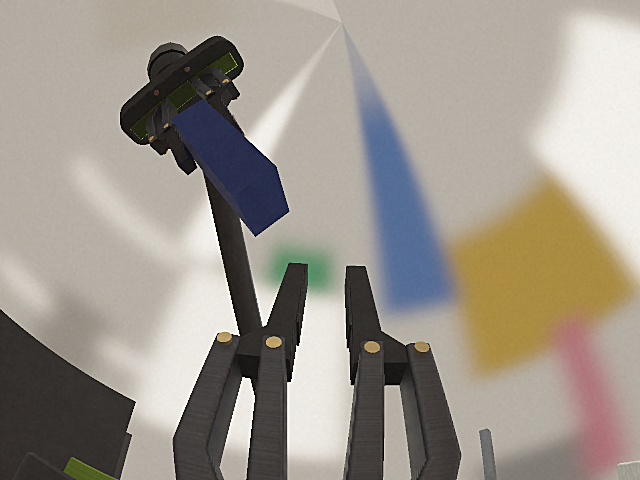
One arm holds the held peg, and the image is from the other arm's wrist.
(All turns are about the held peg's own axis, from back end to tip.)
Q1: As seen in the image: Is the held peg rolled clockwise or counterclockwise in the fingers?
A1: Clockwise
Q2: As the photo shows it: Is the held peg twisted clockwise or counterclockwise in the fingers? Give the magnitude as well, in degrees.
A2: Clockwise, 11 degrees
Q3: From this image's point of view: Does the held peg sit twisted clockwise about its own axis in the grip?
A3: Yes
